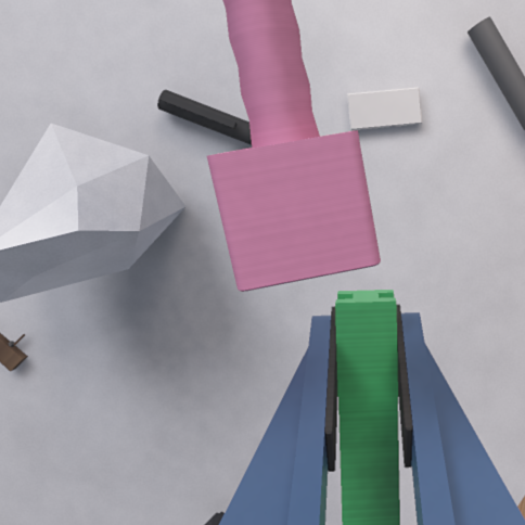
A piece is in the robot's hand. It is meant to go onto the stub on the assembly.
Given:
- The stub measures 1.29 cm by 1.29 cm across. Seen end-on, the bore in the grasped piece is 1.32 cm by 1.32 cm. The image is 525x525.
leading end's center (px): (311, 263)
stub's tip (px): (365, 295)
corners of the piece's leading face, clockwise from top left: (252, 261), (369, 239), (382, 265), (236, 293)
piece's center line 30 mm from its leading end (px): (271, 66)
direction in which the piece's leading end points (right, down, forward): [0.16, 0.97, 0.20]
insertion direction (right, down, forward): [0.02, 0.99, 0.11]
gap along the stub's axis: 13.1 mm
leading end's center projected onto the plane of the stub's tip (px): (314, 344)
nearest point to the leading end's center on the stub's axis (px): (364, 237)
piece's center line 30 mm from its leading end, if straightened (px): (304, 66)
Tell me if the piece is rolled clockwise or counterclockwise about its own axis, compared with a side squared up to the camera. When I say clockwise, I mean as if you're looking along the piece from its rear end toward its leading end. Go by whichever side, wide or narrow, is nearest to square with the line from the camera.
clockwise
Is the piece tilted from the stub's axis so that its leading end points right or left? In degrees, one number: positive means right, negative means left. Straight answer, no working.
9
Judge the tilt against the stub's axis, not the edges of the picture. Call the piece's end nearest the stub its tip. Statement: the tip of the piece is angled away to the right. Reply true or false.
true
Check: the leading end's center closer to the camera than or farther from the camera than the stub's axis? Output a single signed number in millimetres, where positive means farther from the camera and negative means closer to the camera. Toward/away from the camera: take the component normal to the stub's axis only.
-36.5
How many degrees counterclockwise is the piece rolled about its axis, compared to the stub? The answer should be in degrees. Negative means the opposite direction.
4
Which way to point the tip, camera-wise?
Toward the camera.
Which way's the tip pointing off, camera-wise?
Away from the camera.
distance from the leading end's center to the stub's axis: 37.8 mm
